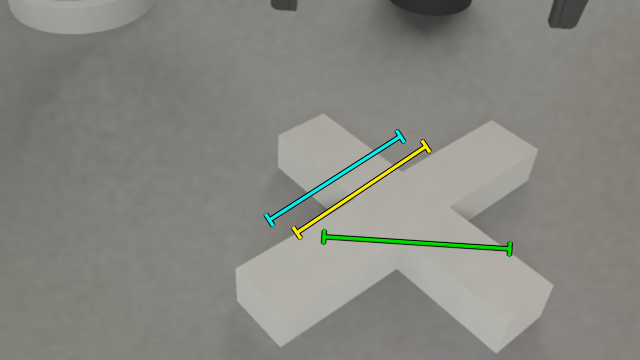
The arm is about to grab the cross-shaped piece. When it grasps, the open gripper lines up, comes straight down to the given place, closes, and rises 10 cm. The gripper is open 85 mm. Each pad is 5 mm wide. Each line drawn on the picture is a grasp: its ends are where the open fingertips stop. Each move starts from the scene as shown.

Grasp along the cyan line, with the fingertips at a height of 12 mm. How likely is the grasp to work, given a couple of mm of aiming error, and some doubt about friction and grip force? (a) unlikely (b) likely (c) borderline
b

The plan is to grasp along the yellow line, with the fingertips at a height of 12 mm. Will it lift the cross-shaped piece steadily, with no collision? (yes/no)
yes

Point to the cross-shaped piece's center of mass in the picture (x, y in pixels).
(399, 219)
